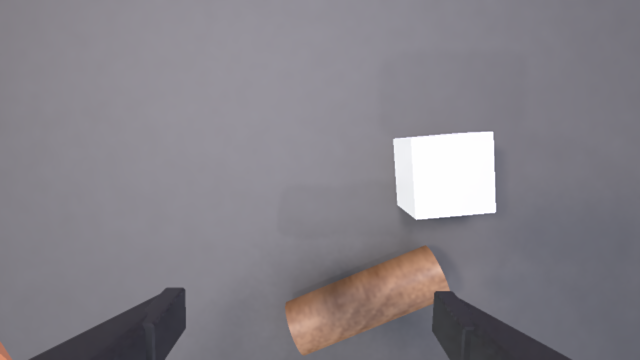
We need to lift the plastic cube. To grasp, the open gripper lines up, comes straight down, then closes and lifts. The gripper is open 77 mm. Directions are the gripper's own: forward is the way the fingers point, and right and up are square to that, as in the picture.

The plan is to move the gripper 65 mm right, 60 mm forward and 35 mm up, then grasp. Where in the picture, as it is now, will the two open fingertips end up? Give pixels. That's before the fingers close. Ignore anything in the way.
[369, 179] and [532, 182]

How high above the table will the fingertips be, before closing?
31 mm

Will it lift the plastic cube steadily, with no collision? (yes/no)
yes
